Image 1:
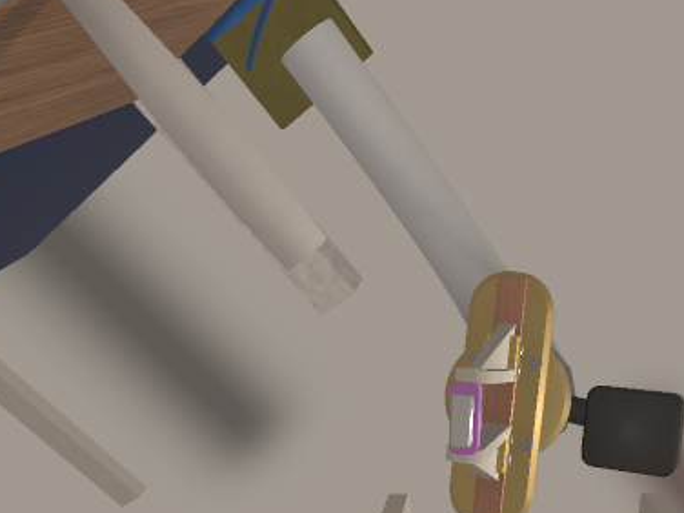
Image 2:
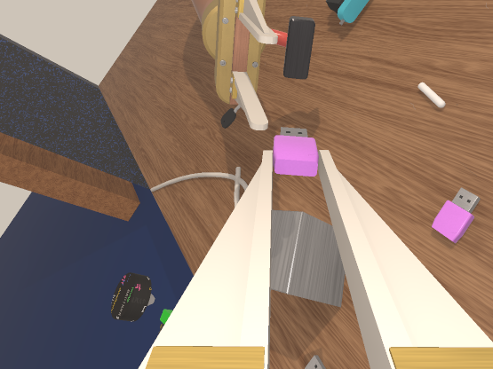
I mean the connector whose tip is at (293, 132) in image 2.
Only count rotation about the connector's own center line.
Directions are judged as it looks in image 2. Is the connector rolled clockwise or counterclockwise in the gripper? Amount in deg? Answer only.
5 degrees clockwise

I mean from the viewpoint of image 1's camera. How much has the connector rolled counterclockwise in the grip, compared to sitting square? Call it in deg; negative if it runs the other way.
5

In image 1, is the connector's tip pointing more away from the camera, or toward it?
Toward

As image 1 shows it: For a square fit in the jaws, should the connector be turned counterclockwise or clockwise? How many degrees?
5 degrees clockwise
